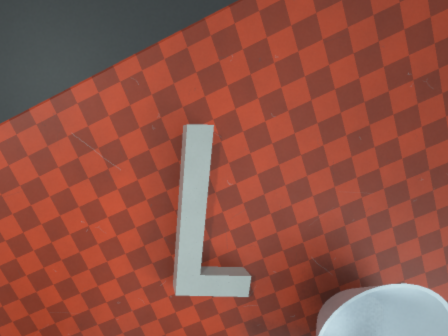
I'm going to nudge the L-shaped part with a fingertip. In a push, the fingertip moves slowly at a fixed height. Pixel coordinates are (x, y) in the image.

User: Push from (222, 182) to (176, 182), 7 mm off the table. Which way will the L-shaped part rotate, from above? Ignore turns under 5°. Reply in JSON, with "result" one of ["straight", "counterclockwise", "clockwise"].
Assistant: {"result": "counterclockwise"}
